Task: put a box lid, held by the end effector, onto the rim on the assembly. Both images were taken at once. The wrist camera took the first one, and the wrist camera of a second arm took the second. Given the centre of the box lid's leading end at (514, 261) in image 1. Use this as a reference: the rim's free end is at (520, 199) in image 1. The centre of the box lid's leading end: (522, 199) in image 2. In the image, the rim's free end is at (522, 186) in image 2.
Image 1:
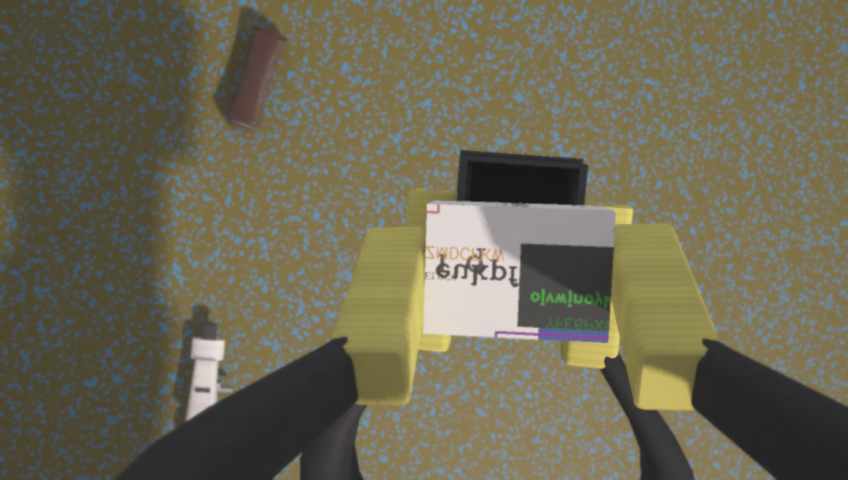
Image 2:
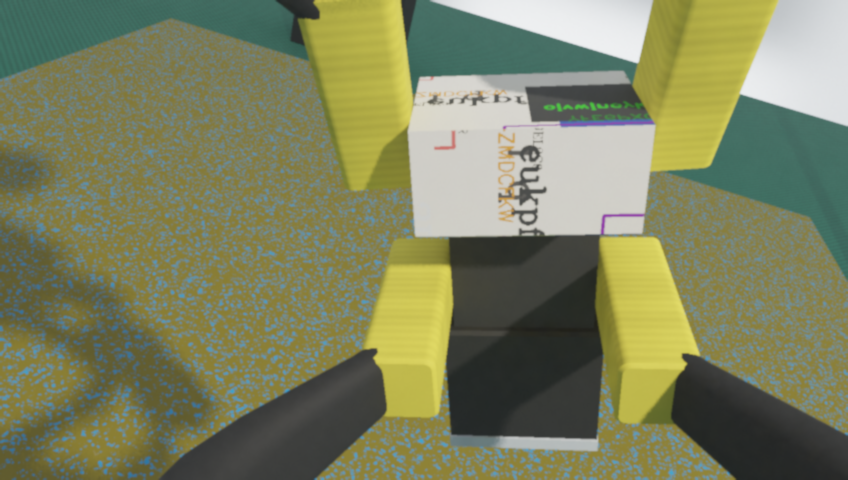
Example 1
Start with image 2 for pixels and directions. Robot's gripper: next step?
Twist the box lid 2.6° clockwise, as seen from its back end. Shift the box lid 10.9 mm away from the camera. Then guide it straight on.

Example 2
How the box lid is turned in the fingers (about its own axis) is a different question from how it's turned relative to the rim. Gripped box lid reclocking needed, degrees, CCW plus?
+3.1°
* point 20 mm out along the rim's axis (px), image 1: (523, 204)
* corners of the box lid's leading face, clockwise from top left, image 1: (434, 200), (600, 206), (594, 322), (431, 314)
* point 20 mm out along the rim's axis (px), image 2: (523, 62)
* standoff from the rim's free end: 3.3 mm
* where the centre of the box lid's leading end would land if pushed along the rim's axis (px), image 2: (522, 220)
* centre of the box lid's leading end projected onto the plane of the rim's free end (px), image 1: (514, 259)
